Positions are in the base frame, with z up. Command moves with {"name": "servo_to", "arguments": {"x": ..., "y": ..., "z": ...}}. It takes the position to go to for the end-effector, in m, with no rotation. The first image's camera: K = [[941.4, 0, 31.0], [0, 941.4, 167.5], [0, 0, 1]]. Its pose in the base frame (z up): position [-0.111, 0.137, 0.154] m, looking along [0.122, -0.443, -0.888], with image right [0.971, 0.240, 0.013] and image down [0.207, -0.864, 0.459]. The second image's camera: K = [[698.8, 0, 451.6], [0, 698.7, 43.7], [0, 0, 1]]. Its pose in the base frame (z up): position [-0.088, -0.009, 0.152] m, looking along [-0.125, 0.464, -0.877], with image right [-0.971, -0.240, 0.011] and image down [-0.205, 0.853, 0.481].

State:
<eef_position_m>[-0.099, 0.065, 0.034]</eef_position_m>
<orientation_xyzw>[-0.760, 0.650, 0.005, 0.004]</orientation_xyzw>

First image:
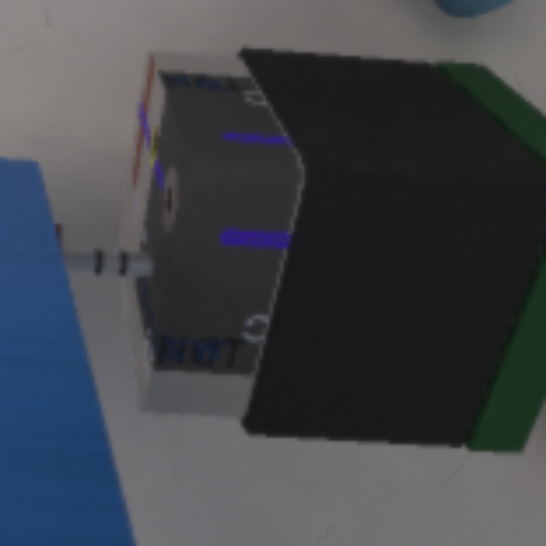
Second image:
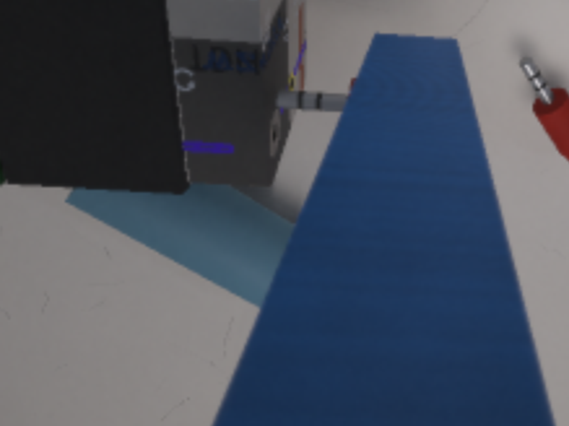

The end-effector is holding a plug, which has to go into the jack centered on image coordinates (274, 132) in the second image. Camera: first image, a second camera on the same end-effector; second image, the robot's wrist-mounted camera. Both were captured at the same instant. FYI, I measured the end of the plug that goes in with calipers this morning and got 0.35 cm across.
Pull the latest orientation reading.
[-0.760, 0.650, 0.005, 0.004]
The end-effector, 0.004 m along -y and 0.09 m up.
{"name": "servo_to", "arguments": {"x": -0.099, "y": 0.061, "z": 0.124}}
